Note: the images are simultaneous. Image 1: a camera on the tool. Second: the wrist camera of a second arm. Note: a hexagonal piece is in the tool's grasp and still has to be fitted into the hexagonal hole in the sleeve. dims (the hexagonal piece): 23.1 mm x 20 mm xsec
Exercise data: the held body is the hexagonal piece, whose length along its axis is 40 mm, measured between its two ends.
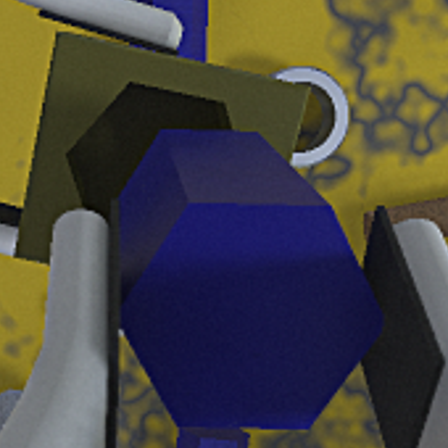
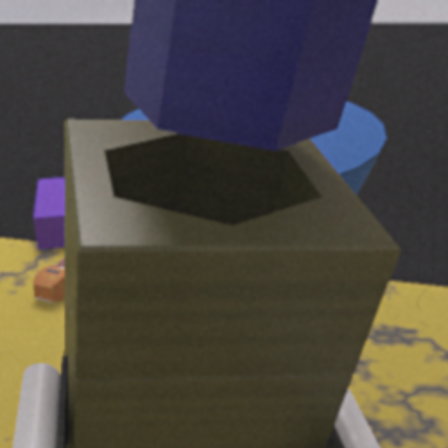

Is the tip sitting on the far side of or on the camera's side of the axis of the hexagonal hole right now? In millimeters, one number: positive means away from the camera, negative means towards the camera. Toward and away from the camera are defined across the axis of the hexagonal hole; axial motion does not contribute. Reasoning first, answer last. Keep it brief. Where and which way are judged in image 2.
Tip at x=228, y=110, hexagonal hole at x=207, y=172
Gap along the axis ≈ 4.2 mm
Pushed straight in, it lands at x=222, y=150
Its miss has a component of 23.8 px away from the camera
Scale that way ≈ 3.56 px/mm
Offset = 23.8 / 3.56 = 6.7 mm
=> 6.7
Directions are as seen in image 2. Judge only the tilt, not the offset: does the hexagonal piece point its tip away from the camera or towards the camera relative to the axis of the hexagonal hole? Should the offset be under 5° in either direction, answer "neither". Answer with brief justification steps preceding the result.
Tip at x=228, y=110
10 mm back along its center line: x=250, y=1
If it were straight, that would be at x=245, y=1
The difference has a component of 0.6 px away from the camera
At about 2.16 px/mm, that's 0.6 / 2.16 = 0.3 mm
Its back end leans asin(0.3 / 10) = 2° that way, so its tip points towards the camera
=> neither
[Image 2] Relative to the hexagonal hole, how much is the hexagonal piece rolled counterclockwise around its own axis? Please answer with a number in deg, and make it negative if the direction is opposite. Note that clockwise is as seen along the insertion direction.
10
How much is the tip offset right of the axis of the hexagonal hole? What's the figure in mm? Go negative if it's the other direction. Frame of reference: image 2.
1.2
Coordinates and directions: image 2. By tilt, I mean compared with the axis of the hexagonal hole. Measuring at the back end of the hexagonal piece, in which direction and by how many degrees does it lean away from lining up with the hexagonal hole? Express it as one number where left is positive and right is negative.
-3°
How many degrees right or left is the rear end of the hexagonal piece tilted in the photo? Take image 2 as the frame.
3° right.
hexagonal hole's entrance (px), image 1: x=158, y=174
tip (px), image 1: x=204, y=212
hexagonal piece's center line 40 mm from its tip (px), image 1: x=250, y=319
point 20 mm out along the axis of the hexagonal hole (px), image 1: x=168, y=199
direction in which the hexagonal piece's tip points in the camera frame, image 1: [0.00, -0.33, 0.95]
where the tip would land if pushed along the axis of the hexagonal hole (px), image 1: x=201, y=206
